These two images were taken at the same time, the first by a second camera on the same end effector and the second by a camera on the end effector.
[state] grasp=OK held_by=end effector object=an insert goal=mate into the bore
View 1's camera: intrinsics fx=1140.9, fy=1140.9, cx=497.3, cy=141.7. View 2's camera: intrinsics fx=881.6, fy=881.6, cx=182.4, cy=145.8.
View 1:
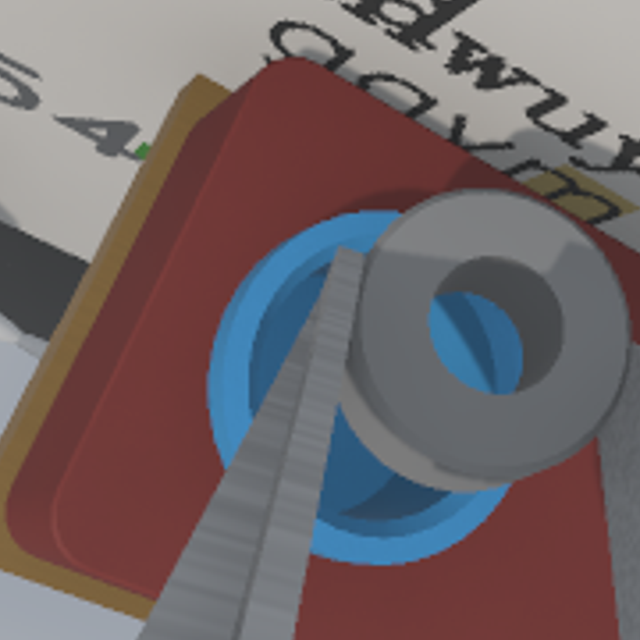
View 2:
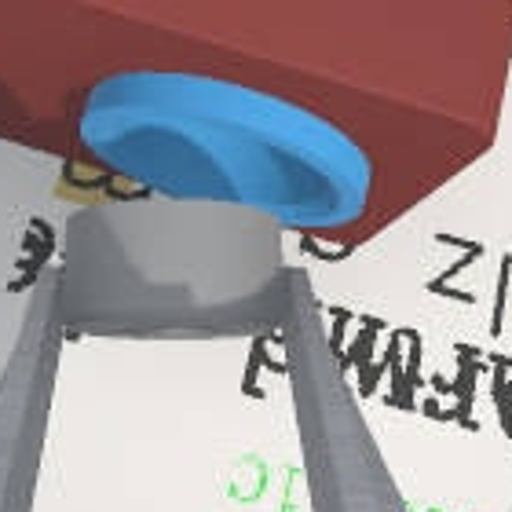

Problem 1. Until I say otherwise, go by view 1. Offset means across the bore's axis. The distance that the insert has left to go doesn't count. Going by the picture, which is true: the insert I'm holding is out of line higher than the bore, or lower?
higher
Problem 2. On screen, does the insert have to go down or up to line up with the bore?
Down
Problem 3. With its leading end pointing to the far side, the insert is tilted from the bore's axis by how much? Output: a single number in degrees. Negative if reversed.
14
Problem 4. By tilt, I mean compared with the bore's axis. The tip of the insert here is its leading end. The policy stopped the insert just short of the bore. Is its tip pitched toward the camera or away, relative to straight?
Its tip is pitched away from the camera.
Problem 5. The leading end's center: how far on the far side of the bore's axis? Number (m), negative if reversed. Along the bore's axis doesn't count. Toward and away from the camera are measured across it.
0.006
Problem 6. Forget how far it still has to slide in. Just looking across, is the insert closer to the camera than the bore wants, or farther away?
farther away
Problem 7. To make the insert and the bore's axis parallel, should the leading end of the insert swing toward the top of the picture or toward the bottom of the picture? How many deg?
9 degrees up
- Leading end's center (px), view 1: (462, 353)
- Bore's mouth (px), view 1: (390, 381)
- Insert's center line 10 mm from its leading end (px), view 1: (483, 336)
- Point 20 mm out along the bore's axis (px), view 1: (467, 368)
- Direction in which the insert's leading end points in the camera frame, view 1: [-0.28, 0.38, 0.88]
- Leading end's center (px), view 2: (173, 225)
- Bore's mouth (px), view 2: (217, 172)
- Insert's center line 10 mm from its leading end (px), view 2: (173, 288)
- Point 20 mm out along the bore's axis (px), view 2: (181, 294)
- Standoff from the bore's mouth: 0.009 m
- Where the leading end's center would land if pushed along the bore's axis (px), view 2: (189, 173)
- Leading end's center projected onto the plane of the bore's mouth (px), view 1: (428, 360)
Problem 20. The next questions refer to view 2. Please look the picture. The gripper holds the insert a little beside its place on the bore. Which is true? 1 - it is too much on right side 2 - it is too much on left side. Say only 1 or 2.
2
